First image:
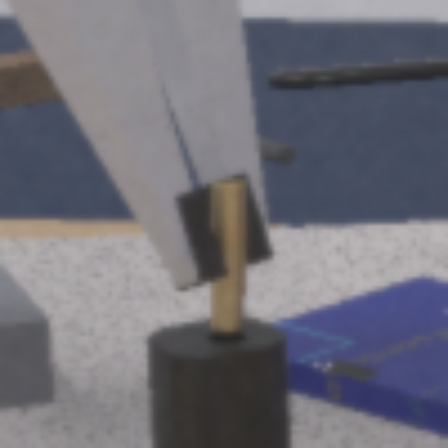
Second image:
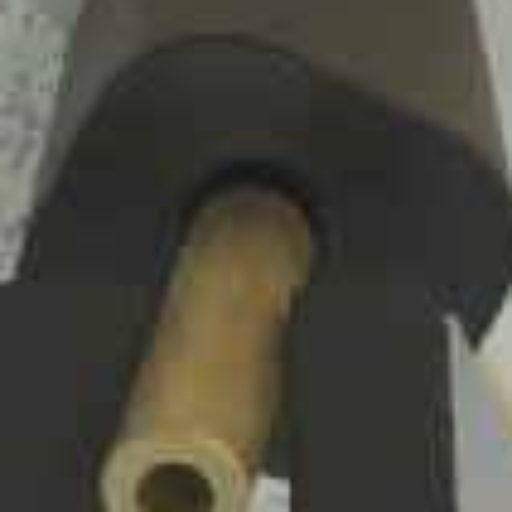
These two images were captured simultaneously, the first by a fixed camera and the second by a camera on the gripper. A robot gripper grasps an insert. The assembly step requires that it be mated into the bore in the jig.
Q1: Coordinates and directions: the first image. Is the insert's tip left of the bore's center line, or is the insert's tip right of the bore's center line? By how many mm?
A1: 0.0 mm
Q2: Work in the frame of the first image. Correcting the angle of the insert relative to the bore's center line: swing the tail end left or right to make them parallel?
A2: Left
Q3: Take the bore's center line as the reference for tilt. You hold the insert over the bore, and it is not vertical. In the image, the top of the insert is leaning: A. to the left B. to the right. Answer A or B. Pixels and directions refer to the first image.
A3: B
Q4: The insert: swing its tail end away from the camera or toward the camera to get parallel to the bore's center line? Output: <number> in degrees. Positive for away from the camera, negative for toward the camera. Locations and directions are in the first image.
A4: -5
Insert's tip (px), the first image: [227, 326]
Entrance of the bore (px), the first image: [228, 336]
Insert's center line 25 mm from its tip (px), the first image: [229, 195]
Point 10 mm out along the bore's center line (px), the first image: [226, 285]
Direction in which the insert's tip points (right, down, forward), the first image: [-0.02, 0.99, 0.12]
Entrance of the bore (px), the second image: [251, 230]
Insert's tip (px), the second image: [250, 244]
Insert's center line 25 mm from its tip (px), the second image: [183, 469]
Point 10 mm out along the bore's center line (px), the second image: [248, 307]
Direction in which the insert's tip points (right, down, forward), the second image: [0.10, -0.40, 0.91]
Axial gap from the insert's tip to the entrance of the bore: 1.9 mm
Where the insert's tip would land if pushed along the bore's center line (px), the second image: [251, 230]
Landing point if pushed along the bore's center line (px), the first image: [228, 336]
